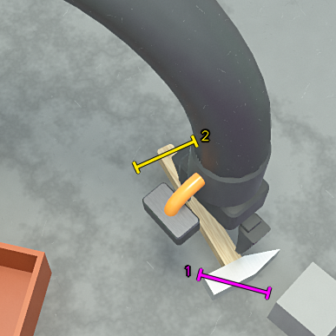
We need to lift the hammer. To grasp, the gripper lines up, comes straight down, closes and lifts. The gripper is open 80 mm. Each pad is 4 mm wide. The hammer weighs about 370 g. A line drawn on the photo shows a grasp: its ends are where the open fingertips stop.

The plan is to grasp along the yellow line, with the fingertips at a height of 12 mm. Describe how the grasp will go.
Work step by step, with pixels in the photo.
Open fingertips: [136, 167] and [194, 141]
Way in: clear.
The fingers overlap it by 6 mm from their tips.
Width at the pads: 21 mm
Once gripped, the pads press on it head-on.
Weight: about 370 g
Center of mass: [232, 266], 163 mm horizontally from the middle of where it's gripped
That's more twist than the pads can resist.
Answer: It swings in the fingers, since they grip too far from its center of mass.
